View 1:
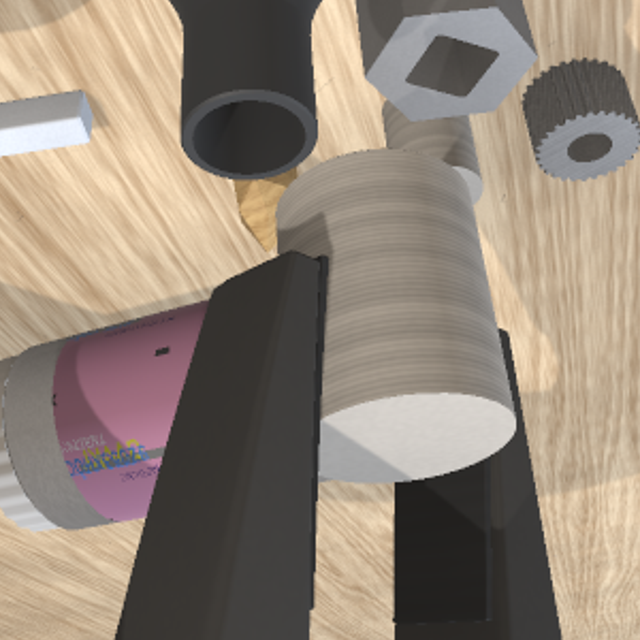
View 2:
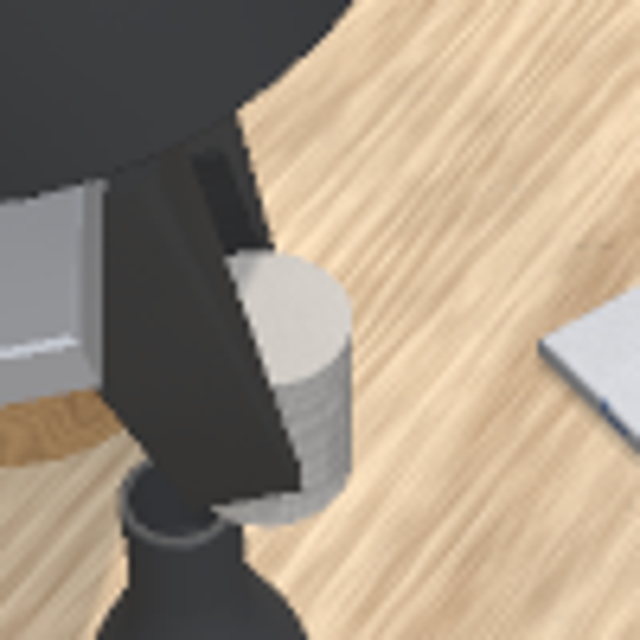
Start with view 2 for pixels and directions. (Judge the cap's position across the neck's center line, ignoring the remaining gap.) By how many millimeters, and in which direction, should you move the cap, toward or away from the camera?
7 mm away from the camera
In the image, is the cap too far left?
No
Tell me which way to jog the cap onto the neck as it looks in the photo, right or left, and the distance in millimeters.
Left, 12 millimeters
